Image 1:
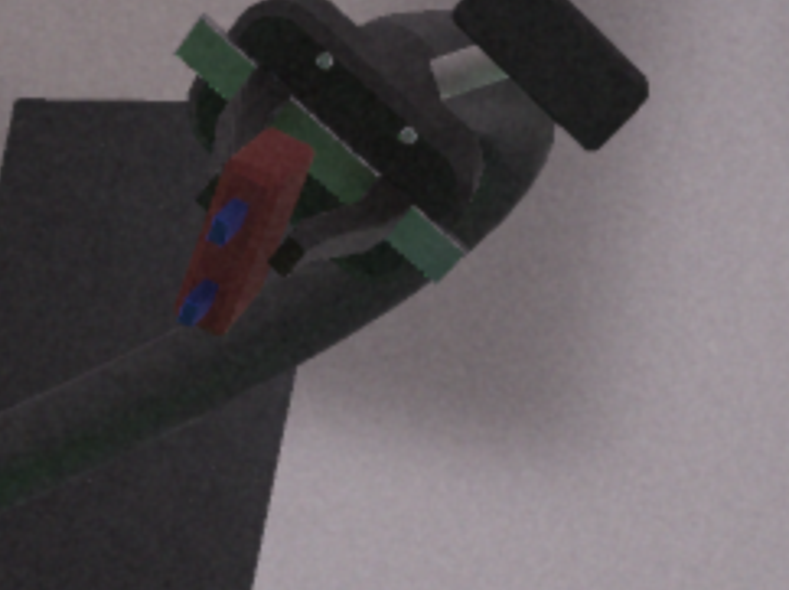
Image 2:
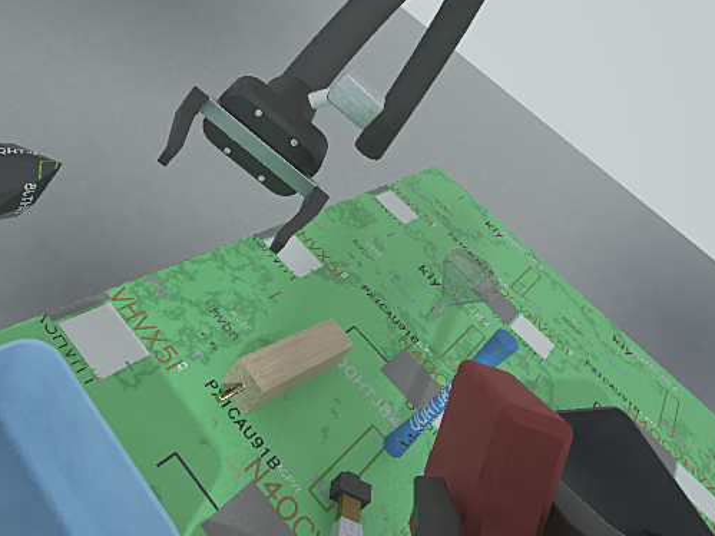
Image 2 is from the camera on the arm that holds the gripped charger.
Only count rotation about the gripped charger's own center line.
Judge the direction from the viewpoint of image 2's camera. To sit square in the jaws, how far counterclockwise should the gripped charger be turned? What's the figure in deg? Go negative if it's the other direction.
17
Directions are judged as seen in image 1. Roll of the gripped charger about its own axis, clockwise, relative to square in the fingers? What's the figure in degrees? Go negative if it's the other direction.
-17
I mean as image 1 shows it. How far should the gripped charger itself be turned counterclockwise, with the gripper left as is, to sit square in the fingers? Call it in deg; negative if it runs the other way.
-17
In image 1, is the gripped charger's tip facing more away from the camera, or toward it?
toward
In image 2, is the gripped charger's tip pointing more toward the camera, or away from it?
away
